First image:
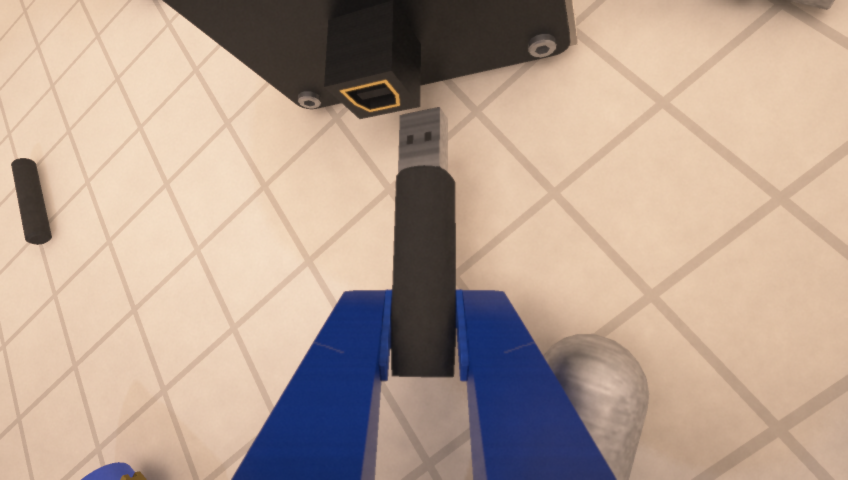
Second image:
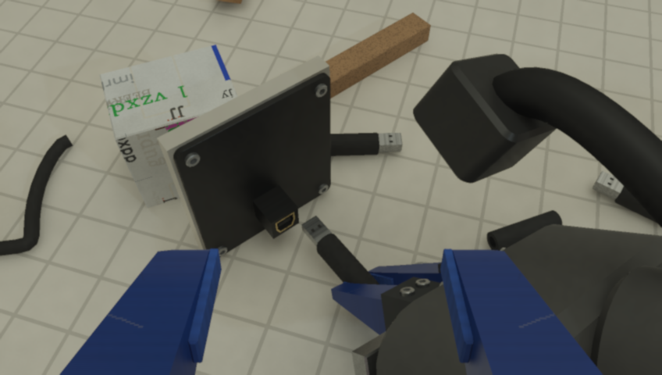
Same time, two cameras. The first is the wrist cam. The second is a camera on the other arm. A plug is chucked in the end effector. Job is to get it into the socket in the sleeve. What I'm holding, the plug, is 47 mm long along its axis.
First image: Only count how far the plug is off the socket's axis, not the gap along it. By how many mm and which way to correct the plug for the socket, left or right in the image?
10.2 mm left
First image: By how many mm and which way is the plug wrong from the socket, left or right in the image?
10.2 mm right
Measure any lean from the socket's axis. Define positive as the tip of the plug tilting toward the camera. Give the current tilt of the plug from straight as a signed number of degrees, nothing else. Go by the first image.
-2
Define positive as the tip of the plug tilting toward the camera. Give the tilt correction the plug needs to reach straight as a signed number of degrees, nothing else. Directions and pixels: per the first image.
2
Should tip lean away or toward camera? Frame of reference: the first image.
toward
